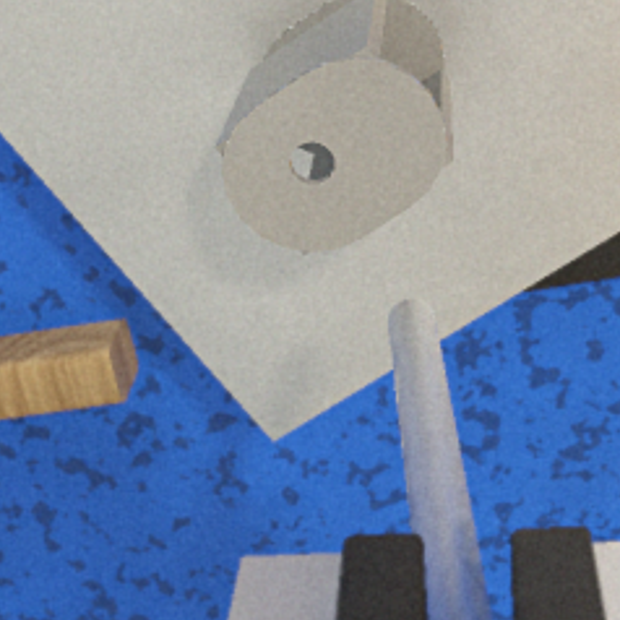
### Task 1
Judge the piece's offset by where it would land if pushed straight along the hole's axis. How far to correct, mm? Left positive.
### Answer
16.8 mm
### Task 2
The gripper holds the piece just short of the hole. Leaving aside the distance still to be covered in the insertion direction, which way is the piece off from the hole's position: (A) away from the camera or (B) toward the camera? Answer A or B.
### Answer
A
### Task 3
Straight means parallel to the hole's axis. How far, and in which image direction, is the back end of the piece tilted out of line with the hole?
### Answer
6° to the right
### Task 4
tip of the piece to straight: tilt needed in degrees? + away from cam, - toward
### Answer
-2°
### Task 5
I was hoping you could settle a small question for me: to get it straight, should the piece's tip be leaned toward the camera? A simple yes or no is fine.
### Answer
Yes
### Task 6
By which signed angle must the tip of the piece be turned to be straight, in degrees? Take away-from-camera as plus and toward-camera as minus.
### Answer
-2°
